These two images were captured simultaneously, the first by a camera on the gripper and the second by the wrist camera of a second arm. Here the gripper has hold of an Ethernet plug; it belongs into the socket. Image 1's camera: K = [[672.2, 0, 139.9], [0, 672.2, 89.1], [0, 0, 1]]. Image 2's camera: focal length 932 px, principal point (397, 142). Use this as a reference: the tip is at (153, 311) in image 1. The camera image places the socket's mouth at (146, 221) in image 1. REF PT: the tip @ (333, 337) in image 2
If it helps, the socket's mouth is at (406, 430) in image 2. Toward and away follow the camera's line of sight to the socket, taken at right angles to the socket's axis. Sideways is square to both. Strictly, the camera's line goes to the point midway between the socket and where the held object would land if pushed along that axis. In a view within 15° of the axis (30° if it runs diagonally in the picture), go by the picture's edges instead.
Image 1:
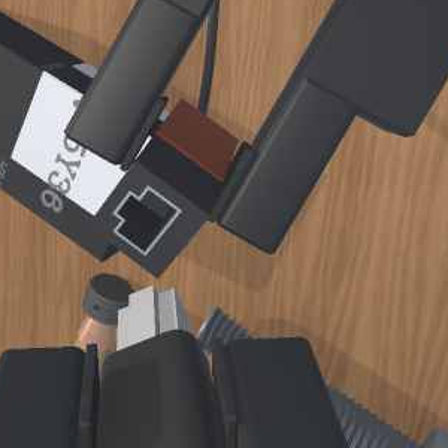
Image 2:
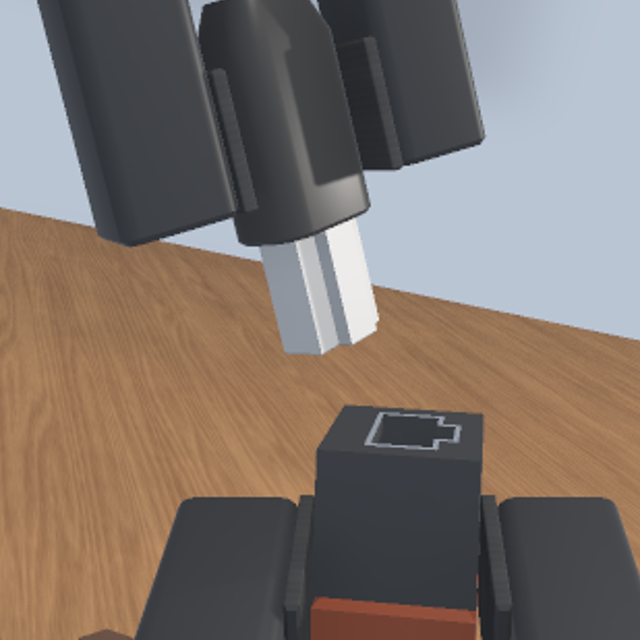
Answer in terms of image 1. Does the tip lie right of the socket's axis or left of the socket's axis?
Right

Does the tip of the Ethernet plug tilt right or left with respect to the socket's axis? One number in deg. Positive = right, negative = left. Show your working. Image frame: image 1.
Tip at (153, 311)
30 mm back along its center line: (158, 436)
If it were straight, that would be at (103, 427)
The difference has a component of 53.3 px right
At about 6.85 px/mm, that's 53.3 / 6.85 = 7.8 mm
Its rear end leans asin(7.8 / 30) = 15° that way, so its tip points left
So: -15

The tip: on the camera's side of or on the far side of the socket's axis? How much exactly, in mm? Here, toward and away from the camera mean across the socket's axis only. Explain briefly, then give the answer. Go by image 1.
Image 1: tip at (153, 311), socket at (146, 221)
Image 2: tip at (333, 337), socket at (406, 430)
Let g be the gap along the axis, d the offset away from image 1's camera, and s the offset to the right in image 1
s ≈ 8.8 mm
In image 1 it looks 14.1 mm out along the axis: 0.51 g + 0.86 d - 0.05 s = 14.1
In image 2 it looks 11.1 mm out along the axis: 0.96 g + 0.28 d - 0.03 s = 11.1
Solving: g = 8.4 mm, d = 12.0 mm
So: 12.0 mm to the far side

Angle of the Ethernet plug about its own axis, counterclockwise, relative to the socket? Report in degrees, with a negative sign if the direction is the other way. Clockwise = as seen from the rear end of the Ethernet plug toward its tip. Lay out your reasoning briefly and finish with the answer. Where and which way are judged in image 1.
Across its tip, its midline runs from (125, 322) to (180, 300)
Matched to the socket, that would run from (136, 333) to (170, 289)
So it's rolled about 32° clockwise
So: -32
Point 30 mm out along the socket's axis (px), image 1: (97, 307)
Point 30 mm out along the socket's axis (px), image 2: (415, 176)
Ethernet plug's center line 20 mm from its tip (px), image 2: (298, 189)
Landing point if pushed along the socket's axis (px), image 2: (330, 401)
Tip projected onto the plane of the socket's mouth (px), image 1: (163, 288)

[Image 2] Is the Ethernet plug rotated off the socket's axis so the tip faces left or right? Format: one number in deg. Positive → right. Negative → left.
15

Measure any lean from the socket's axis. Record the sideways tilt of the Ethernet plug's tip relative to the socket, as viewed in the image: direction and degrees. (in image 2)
Right, 15°
